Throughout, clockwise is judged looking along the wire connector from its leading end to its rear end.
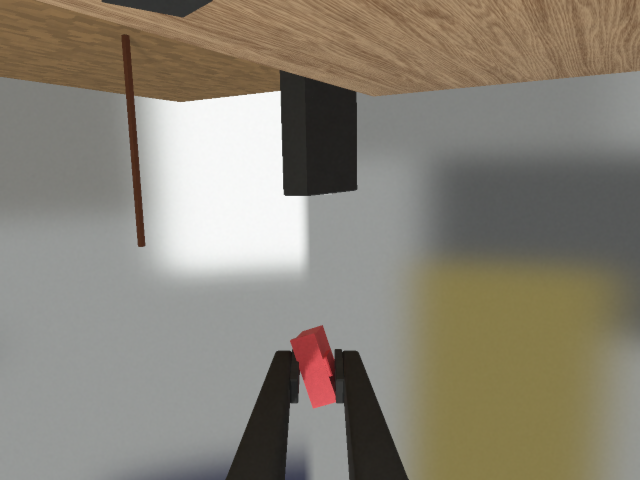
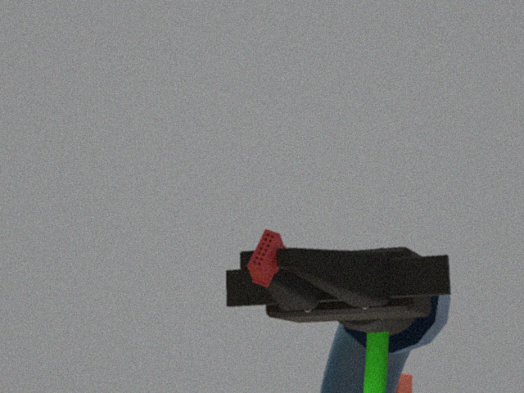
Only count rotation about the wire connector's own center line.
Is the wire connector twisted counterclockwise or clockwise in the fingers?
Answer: Clockwise
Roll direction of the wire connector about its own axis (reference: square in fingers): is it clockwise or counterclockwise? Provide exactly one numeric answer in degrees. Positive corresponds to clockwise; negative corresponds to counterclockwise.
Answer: +19
